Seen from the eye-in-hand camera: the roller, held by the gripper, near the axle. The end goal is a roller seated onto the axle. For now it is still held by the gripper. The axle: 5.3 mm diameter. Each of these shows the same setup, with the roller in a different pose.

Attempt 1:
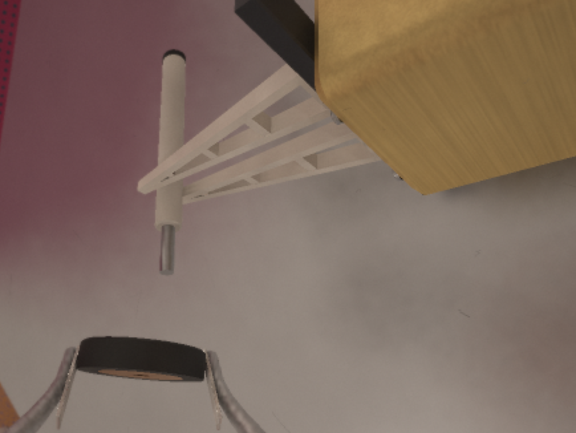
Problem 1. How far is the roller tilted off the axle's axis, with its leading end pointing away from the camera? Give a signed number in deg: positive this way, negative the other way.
-6

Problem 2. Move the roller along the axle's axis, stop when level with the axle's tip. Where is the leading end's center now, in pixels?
(148, 270)

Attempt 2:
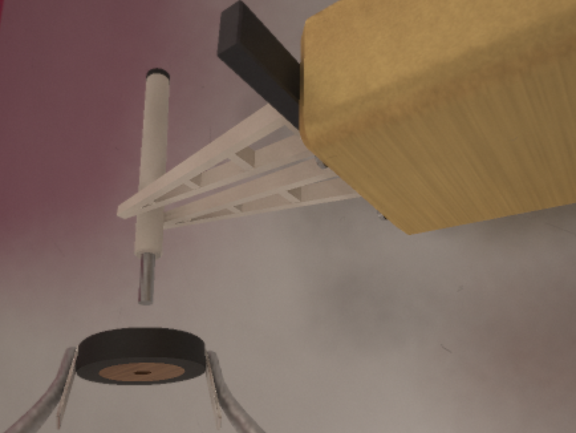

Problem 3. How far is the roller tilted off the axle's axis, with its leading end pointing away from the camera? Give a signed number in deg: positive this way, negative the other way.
2

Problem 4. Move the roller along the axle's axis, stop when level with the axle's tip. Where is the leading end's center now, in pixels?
(145, 301)
